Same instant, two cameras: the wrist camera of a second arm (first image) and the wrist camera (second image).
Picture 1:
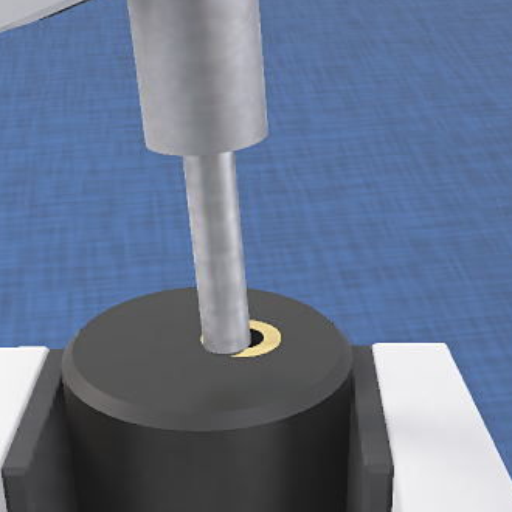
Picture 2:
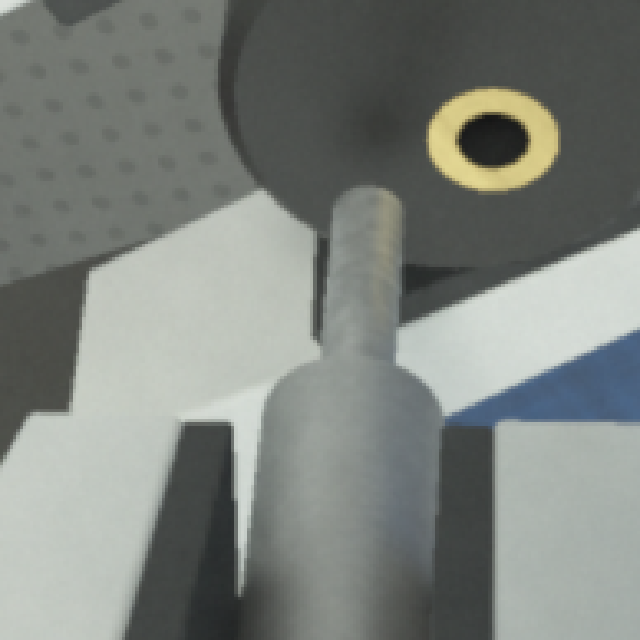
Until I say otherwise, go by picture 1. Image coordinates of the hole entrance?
[241, 338]

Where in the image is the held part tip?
[227, 349]

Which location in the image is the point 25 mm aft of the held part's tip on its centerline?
[197, 42]

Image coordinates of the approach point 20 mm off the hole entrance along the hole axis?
[237, 120]

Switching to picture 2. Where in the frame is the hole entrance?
[493, 140]

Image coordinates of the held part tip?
[369, 208]

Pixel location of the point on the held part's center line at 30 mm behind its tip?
[340, 596]

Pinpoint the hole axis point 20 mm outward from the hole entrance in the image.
[489, 398]

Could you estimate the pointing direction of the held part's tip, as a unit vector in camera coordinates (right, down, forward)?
[0.03, -0.70, 0.71]

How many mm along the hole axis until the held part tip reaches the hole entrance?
2.8 mm

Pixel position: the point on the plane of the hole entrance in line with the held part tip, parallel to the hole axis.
[371, 175]

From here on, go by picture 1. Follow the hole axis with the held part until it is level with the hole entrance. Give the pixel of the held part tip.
[228, 378]

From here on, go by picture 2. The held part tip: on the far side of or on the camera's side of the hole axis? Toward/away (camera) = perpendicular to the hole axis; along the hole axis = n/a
Far side

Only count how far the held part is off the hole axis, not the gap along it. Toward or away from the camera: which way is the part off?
Away from the camera

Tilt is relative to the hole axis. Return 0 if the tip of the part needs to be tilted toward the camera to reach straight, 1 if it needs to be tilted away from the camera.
0

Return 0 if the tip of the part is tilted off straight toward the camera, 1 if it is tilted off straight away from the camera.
1
